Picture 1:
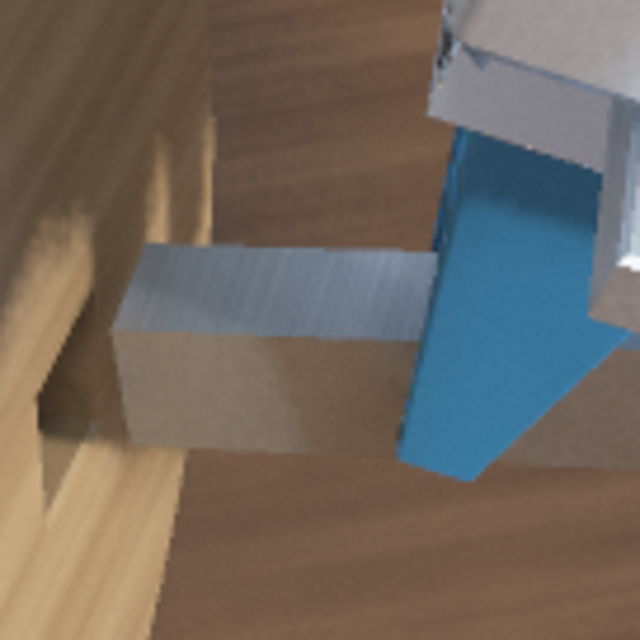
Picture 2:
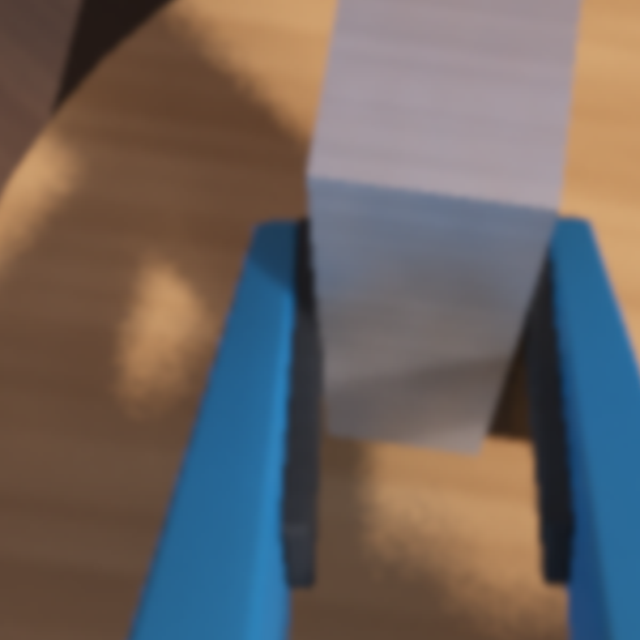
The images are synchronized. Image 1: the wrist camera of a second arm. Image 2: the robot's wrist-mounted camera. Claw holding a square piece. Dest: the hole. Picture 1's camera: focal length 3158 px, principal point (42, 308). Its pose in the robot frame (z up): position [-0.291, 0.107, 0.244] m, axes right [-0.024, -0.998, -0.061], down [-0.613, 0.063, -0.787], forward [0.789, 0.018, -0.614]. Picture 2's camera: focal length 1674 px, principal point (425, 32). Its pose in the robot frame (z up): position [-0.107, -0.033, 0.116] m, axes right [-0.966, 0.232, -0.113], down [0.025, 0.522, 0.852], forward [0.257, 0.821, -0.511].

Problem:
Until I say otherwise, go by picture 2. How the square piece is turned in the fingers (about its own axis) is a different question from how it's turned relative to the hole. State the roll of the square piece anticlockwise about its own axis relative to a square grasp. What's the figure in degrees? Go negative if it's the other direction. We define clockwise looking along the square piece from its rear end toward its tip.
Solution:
-8.4
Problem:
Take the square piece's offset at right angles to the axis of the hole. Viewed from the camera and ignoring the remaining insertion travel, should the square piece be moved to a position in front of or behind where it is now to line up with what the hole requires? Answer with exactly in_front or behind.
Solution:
behind
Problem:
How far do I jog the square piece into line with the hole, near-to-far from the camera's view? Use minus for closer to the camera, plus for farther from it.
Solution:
+5.6 mm
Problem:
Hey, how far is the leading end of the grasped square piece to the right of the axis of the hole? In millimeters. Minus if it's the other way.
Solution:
-4.3
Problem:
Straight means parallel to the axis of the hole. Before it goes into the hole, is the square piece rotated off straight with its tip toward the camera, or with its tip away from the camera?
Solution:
It's rotated with its tip away from the camera.
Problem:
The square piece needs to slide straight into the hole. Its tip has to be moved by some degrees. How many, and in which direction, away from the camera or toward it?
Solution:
6.2 degrees, toward the camera.
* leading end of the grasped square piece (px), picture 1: (138, 343)
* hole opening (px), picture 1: (70, 410)
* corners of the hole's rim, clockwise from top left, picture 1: (91, 296), (99, 422), (49, 524), (38, 398)
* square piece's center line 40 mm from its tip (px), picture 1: (582, 361)
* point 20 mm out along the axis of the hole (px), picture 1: (283, 446)
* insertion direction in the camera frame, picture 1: [-0.95, -0.15, 0.29]
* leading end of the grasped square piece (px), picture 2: (413, 370)
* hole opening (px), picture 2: (471, 350)
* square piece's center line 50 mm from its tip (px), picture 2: (437, 173)
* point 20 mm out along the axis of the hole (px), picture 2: (504, 268)
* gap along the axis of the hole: 5.0 mm
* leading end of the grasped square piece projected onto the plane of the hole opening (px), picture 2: (407, 388)
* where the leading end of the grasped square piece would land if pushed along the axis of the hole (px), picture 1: (86, 335)
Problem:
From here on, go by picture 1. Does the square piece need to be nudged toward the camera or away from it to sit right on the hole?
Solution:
Toward it
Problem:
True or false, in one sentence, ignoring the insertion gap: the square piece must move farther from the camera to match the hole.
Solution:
False, it must not move farther from the camera.
